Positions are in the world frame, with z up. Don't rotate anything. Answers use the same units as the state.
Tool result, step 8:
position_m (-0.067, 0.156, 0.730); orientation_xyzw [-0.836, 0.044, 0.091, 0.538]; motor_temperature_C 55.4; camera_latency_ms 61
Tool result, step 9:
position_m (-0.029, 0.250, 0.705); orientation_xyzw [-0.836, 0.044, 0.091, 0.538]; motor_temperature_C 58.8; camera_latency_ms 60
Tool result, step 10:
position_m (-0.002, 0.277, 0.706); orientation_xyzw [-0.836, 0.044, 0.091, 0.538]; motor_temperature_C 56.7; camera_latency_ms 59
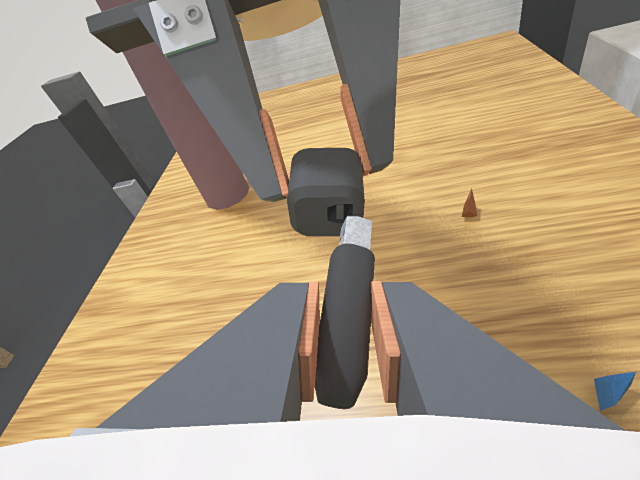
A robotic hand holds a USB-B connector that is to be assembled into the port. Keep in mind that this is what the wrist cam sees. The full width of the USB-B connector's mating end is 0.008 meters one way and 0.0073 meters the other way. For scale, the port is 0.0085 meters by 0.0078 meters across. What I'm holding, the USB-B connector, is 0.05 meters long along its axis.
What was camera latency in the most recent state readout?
59 ms

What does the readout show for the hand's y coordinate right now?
0.277
